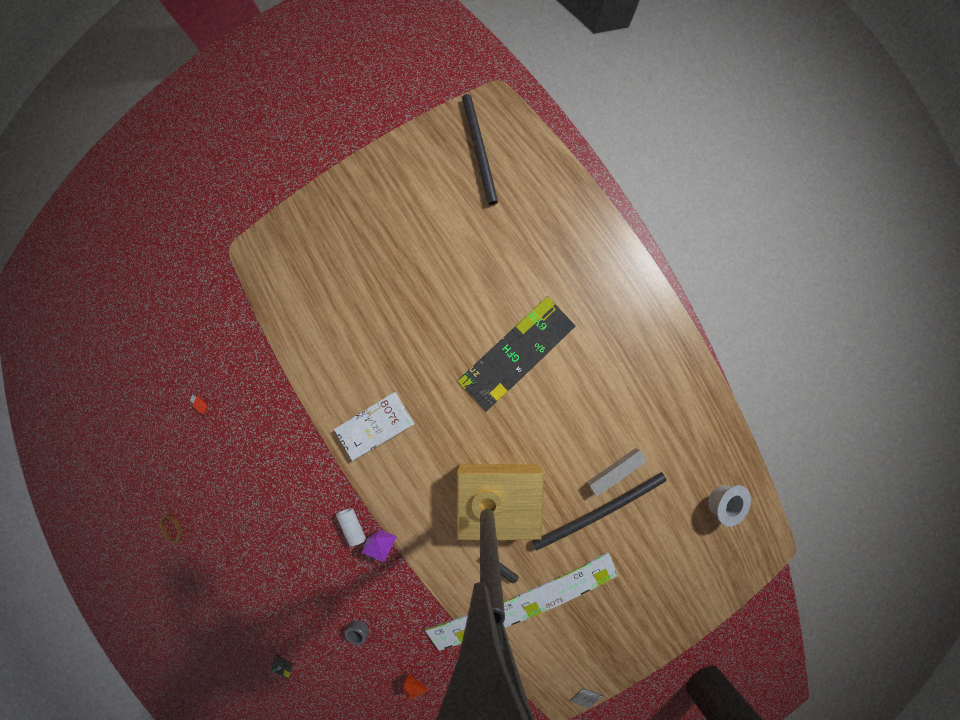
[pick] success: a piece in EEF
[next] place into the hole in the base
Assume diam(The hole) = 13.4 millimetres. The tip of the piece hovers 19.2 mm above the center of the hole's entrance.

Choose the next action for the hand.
It's lined up and straight, so push it straight in.

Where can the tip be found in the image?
(487, 515)

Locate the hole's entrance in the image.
(487, 506)

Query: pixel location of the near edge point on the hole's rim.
(487, 498)

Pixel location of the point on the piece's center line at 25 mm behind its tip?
(487, 526)

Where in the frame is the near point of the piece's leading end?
(486, 508)

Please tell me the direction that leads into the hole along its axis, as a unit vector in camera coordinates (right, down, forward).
[0.00, 0.06, 1.00]

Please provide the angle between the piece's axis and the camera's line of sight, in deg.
19

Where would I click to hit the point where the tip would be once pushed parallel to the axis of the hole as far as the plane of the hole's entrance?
(486, 507)

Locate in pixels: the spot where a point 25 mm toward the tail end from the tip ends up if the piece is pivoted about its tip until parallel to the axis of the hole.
(487, 526)
